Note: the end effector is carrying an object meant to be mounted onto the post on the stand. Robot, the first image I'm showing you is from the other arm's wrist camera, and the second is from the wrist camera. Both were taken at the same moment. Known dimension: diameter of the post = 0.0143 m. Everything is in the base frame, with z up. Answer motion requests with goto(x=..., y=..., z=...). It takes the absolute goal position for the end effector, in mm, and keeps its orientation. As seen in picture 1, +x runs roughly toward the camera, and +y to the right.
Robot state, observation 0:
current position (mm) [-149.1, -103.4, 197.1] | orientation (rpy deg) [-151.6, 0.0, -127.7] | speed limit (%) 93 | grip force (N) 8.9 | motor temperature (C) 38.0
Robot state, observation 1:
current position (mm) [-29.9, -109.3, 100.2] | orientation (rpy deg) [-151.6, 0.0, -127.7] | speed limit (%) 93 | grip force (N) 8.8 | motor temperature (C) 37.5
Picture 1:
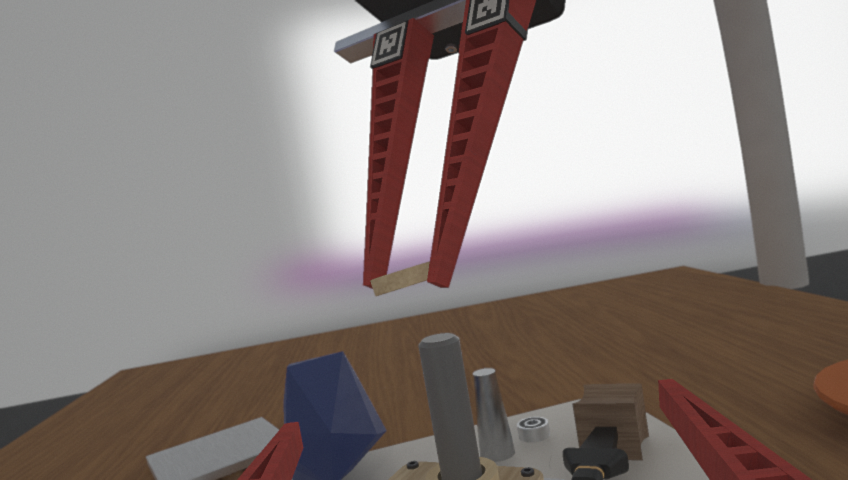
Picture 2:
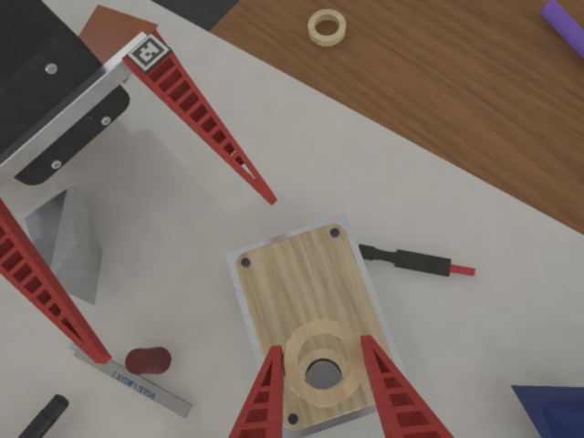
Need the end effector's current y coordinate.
-109.3
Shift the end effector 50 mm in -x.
goto(x=-79.9, y=-109.3, z=100.2)
